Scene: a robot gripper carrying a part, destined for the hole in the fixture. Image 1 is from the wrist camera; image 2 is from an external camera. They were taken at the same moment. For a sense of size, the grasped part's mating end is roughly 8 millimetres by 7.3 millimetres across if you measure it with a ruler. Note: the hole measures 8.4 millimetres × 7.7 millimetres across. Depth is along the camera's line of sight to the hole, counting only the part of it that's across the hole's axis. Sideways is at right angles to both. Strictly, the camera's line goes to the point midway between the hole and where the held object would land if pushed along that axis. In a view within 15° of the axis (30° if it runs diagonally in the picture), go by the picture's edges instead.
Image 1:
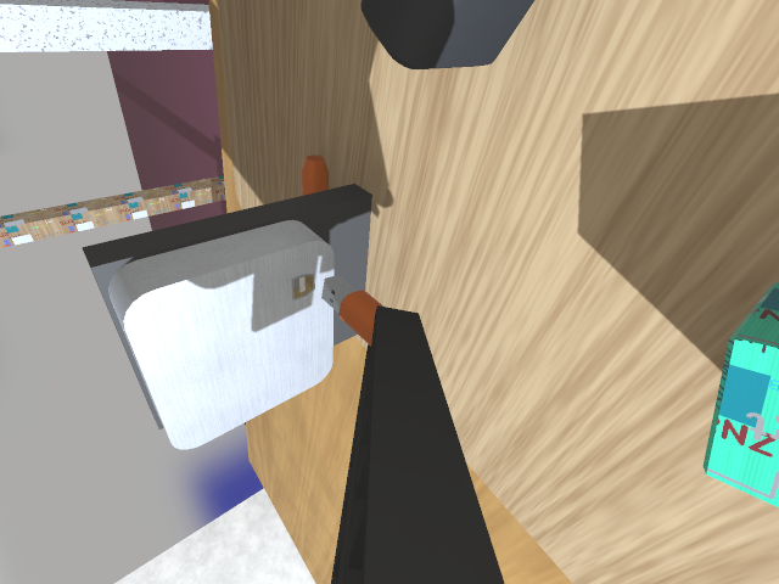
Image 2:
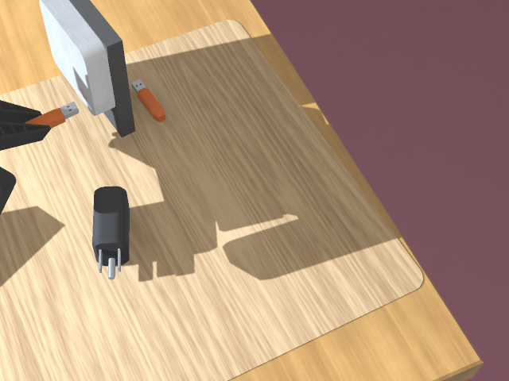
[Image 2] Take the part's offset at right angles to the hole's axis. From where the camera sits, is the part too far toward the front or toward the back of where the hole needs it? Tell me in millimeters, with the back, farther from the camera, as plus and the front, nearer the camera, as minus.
+2.1 mm
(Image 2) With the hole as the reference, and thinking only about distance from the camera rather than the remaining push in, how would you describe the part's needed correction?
Closer to the camera
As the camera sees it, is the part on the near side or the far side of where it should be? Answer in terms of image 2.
the far side
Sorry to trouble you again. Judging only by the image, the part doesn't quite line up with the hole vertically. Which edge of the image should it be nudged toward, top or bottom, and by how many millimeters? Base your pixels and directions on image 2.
Top, 6.4 mm
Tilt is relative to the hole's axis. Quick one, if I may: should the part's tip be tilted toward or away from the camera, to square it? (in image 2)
Away
